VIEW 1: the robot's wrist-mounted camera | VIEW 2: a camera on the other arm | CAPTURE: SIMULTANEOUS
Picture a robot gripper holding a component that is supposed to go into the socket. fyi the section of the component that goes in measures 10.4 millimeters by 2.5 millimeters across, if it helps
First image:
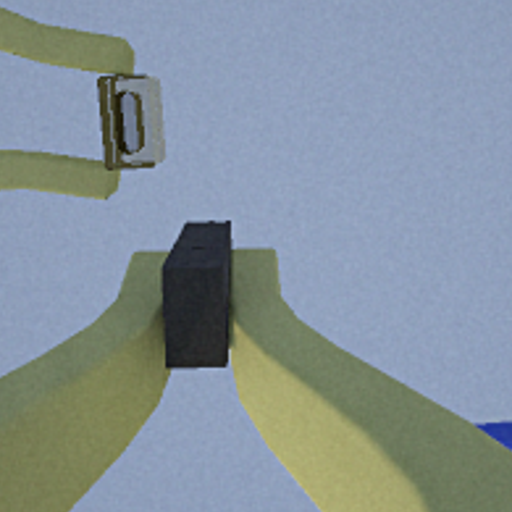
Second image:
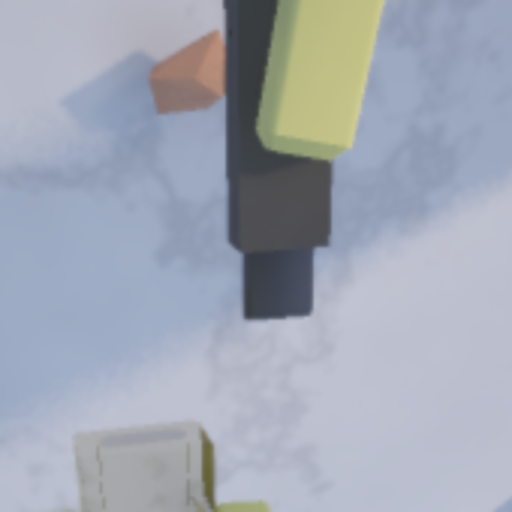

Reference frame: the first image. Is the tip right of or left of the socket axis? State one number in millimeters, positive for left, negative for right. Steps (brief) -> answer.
Tip at (212,248), socket at (125,122)
Gap along the axis ≈ 10.1 mm
Pushed straight in, it lands at (214,239)
Its miss has a component of 85.7 px right
Scale that way ≈ 5.25 px/mm
Offset = 85.7 / 5.25 = 16.3 mm
So: -16.3
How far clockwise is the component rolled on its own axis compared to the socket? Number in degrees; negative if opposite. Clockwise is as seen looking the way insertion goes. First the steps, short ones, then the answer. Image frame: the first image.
Across its tip, its midline runs from (206,248) to (219,248)
Matched to the socket, that would run from (206,248) to (219,247)
So it's rolled about 2° clockwise
So: 2
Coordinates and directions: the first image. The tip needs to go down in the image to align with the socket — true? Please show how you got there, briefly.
Tip at (212,248), socket at (125,122)
Gap along the axis ≈ 10.1 mm
Pushed straight in, it lands at (214,239)
Its miss has a component of 117.0 px down in the image
Scale that way ≈ 5.23 px/mm
Offset = 117.0 / 5.23 = 22.4 mm
So: No
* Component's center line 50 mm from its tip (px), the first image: (194,318)
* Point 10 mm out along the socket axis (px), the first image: (117,124)
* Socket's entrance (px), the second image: (142,437)
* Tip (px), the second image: (277,316)
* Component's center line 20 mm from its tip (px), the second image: (278,171)
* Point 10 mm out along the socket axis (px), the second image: (137,364)
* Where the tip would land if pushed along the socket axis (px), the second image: (277,383)
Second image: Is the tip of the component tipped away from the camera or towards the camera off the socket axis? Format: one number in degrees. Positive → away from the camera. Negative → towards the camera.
0
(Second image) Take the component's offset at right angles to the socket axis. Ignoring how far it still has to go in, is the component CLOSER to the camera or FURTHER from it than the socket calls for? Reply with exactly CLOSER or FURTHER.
FURTHER
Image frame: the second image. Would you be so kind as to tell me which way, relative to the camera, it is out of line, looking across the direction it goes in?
Away from the camera
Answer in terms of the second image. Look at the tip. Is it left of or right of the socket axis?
Right
